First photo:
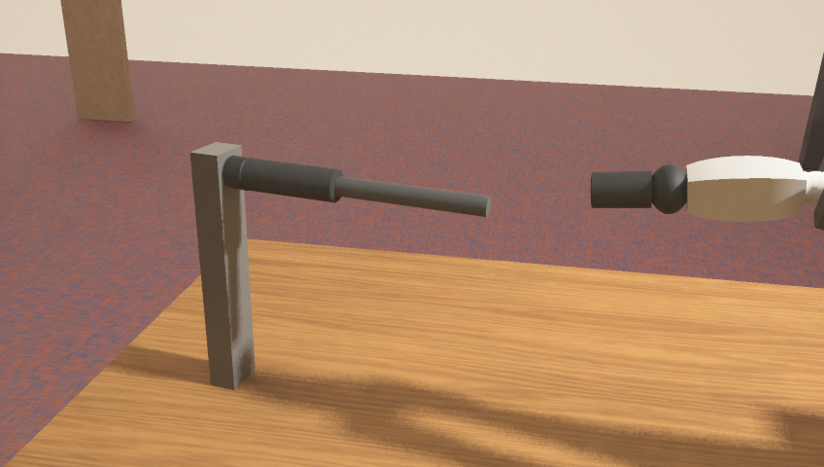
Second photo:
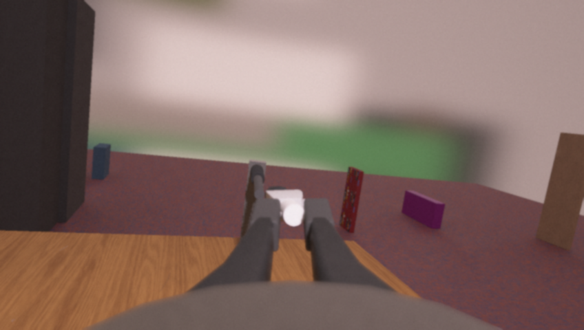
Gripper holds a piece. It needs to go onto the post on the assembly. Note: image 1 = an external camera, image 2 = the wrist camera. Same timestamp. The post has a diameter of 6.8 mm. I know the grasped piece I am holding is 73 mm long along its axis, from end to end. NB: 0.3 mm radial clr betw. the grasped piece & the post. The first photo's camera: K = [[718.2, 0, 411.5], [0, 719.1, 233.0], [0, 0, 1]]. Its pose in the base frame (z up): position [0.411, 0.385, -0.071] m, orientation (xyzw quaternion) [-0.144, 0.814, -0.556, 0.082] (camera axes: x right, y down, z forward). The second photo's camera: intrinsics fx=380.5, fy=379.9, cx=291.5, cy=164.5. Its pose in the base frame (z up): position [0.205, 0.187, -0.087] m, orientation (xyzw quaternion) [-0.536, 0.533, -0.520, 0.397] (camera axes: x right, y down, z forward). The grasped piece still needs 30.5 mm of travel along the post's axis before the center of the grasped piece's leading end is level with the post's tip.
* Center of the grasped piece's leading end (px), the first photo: [591, 190]
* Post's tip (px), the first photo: [488, 206]
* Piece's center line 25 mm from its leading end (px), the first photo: [678, 189]
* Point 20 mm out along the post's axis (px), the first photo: [551, 215]
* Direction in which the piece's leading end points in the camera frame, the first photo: [-0.95, -0.01, 0.31]
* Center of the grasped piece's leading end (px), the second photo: [274, 195]
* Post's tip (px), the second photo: [259, 194]
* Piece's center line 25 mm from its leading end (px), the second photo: [279, 200]
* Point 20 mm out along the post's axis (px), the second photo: [260, 201]
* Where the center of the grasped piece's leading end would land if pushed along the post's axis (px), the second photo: [271, 184]
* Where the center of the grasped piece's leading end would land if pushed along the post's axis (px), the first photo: [495, 178]

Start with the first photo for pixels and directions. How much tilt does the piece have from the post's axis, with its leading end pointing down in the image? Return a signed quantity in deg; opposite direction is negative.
+8

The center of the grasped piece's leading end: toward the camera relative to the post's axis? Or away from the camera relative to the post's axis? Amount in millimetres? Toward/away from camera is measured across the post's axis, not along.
4.3 mm away

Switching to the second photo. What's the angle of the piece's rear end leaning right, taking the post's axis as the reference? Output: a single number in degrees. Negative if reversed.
+3

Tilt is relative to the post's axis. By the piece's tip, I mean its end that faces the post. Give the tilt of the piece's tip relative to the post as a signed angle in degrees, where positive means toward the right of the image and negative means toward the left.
-3°
